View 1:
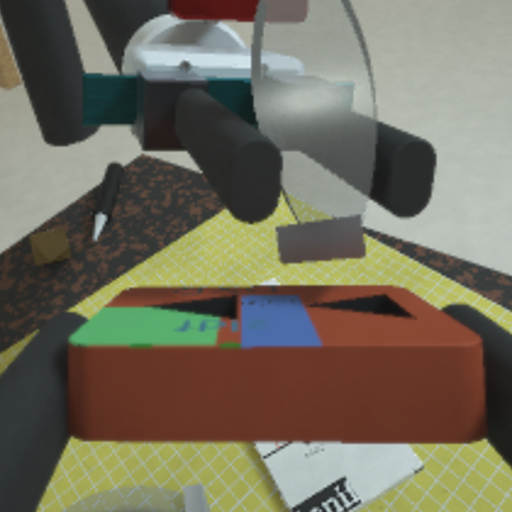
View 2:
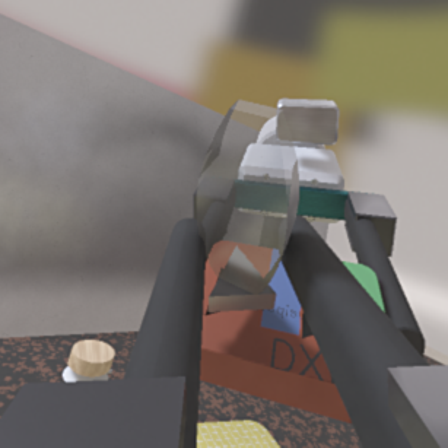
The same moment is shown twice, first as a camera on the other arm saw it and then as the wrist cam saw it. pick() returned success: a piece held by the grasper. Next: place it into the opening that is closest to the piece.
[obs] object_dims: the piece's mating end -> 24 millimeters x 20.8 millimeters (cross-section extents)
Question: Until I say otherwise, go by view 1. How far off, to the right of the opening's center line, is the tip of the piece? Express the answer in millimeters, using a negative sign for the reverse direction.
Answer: -6.4
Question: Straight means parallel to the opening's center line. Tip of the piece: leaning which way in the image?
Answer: Right
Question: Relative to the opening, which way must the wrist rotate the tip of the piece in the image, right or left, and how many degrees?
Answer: Left, 6.1 degrees
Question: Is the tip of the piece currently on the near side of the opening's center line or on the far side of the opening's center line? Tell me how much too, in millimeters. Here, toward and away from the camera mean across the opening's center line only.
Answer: Far side, 6.4 mm
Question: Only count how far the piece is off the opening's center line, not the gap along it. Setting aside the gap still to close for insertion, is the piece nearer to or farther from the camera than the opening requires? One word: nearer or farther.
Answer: farther
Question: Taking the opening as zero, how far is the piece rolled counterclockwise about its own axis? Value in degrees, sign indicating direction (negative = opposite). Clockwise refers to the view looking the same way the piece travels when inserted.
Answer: -11.1
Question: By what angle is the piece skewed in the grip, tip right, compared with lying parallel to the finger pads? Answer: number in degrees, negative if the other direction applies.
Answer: +2.2
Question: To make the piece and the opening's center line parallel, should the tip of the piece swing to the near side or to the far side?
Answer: Far side
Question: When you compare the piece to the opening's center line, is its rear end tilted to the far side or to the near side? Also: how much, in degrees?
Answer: Far side, 6.9°
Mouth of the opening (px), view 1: (367, 305)
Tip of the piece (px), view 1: (336, 259)
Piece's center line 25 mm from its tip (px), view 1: (322, 157)
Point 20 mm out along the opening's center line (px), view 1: (363, 215)
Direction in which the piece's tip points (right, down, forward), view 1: [0.09, 0.97, -0.24]
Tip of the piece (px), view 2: (239, 293)
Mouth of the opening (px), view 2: (230, 292)
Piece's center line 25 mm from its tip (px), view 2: (243, 246)
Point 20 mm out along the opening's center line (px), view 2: (230, 253)
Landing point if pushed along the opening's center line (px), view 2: (238, 311)
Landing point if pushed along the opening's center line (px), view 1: (338, 298)
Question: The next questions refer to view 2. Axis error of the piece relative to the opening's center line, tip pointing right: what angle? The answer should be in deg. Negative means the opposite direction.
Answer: -2.9
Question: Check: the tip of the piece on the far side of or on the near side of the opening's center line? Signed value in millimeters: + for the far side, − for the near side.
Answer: -8.4
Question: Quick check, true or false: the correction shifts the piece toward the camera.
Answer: False
